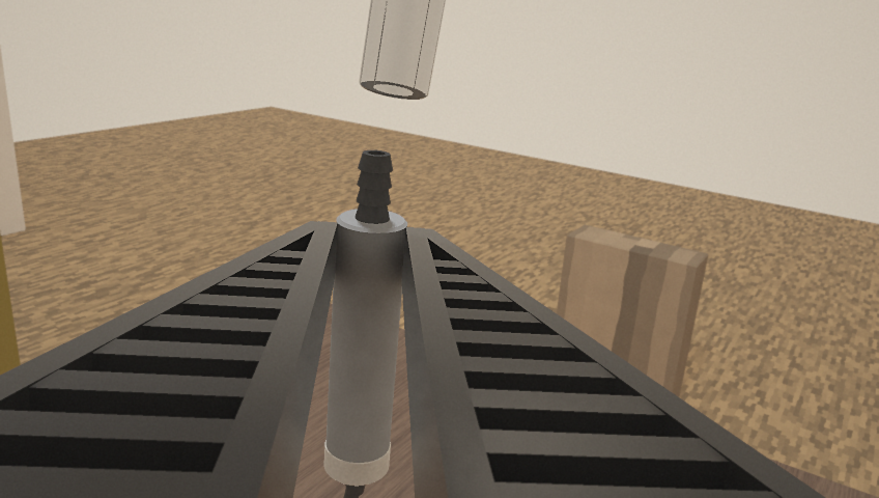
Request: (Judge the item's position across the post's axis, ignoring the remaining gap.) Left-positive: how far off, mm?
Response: -2.2 mm

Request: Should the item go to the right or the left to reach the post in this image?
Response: The left

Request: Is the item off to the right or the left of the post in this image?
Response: The right

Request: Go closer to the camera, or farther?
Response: Farther.

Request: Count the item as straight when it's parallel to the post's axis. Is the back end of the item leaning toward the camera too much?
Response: Yes

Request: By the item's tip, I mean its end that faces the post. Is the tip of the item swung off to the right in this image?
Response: No.
